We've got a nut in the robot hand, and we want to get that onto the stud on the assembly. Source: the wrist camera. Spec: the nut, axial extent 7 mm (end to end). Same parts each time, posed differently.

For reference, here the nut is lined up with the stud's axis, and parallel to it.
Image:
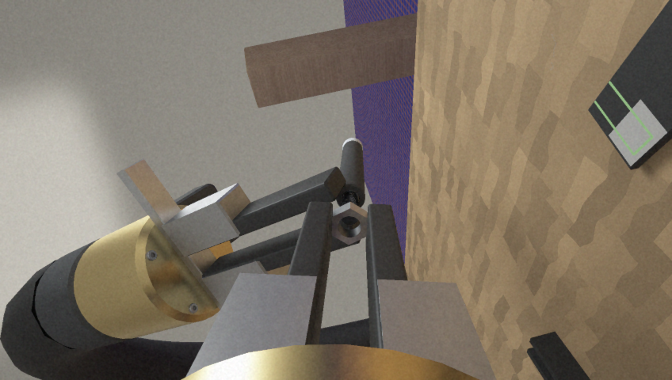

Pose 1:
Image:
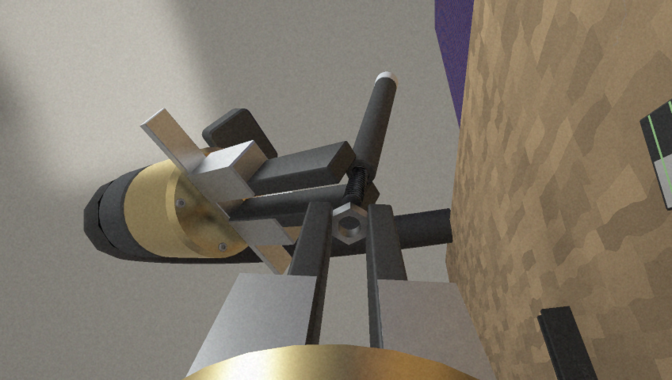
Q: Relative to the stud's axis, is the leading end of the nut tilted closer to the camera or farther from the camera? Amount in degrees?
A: 21 degrees farther

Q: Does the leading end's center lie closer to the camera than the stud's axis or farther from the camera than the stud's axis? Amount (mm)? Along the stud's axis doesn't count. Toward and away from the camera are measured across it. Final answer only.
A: 6 mm farther

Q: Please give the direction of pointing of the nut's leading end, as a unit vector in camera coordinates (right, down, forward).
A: [0.03, -0.35, 0.93]

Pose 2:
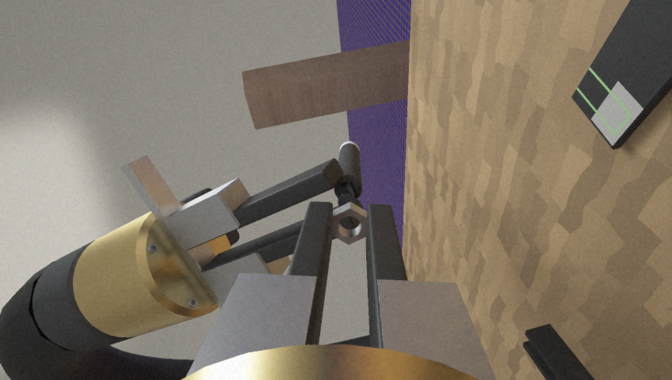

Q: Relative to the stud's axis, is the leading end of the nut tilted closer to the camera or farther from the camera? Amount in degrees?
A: 4 degrees closer

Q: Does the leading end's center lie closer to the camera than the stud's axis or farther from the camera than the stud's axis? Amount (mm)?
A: 4 mm farther

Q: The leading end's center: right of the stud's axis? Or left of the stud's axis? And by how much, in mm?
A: 1 mm right

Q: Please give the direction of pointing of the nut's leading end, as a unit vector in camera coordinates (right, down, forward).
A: [0.03, -0.35, 0.93]

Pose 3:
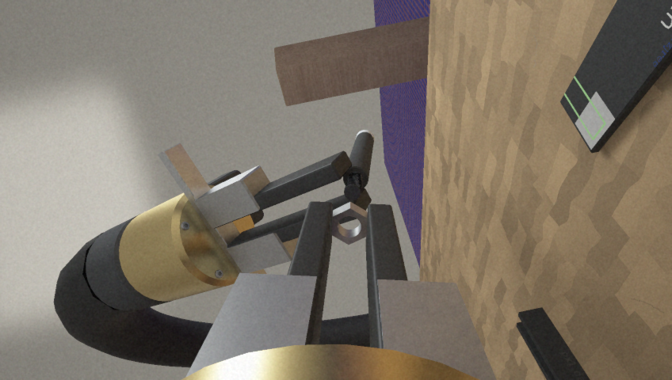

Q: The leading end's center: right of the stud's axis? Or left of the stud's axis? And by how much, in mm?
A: 1 mm right

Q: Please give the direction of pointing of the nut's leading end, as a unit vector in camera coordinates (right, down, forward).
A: [0.03, -0.35, 0.93]

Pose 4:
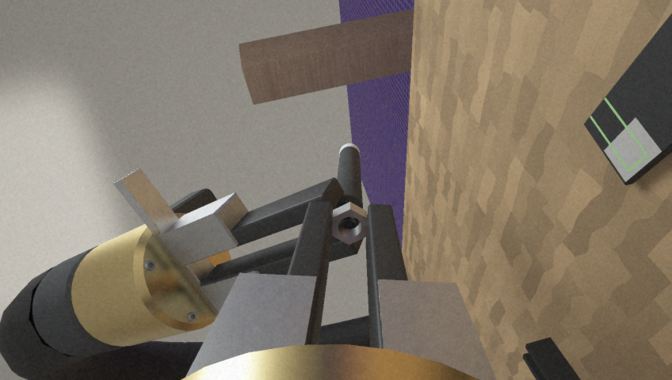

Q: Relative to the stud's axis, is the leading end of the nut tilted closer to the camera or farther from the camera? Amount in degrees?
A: 2 degrees closer

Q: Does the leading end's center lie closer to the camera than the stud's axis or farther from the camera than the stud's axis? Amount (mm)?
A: 5 mm closer

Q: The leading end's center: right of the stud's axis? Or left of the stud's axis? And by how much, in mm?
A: 0 mm

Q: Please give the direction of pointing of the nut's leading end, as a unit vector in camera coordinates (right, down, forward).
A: [0.00, -0.39, 0.92]

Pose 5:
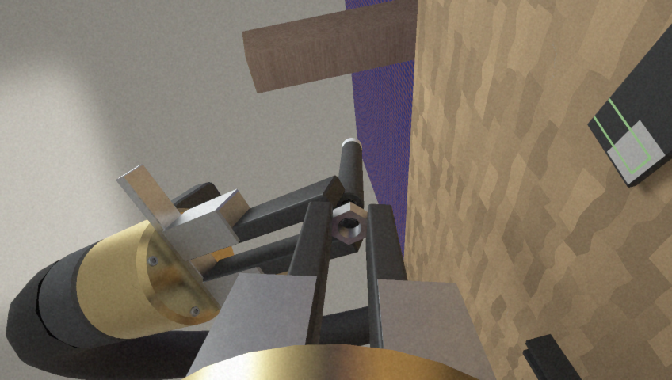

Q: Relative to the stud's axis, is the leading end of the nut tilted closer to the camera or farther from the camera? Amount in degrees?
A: 3 degrees closer

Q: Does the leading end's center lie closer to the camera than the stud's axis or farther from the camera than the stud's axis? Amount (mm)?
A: 5 mm closer

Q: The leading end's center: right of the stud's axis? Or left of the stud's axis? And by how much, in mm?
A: 0 mm

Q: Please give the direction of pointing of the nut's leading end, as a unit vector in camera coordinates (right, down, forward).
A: [0.04, -0.43, 0.90]

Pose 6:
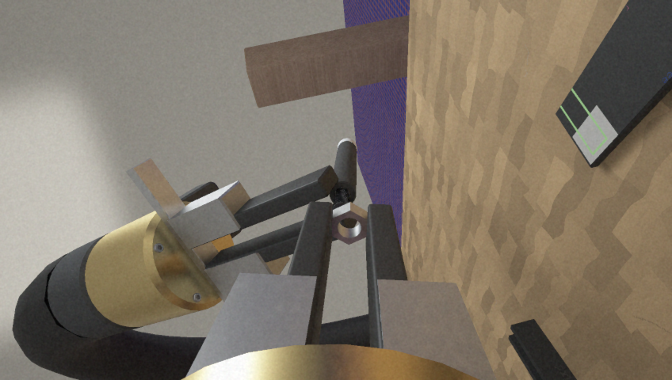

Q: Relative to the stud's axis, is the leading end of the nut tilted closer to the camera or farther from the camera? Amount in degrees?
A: 6 degrees closer

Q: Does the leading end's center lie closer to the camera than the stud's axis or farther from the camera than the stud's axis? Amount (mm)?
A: 4 mm closer

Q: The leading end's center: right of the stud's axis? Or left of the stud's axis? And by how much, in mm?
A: 4 mm right

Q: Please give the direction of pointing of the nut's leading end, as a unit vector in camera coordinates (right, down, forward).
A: [0.03, -0.45, 0.89]

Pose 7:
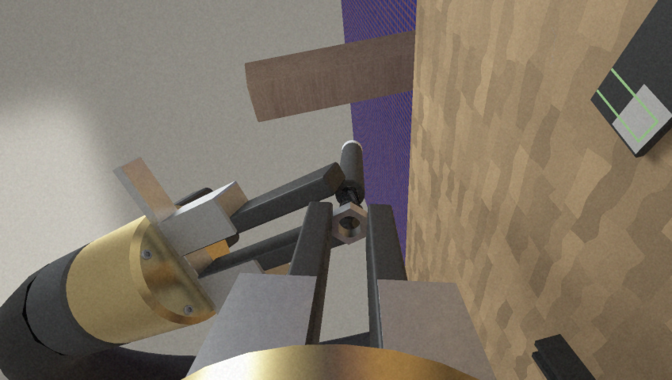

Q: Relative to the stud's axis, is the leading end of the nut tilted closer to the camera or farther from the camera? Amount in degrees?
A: 2 degrees closer

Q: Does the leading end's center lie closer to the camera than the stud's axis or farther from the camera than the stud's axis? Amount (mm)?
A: 3 mm farther

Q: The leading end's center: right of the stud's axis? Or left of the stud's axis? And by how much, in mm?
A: 0 mm

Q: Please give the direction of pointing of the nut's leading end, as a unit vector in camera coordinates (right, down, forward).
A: [0.03, -0.35, 0.93]
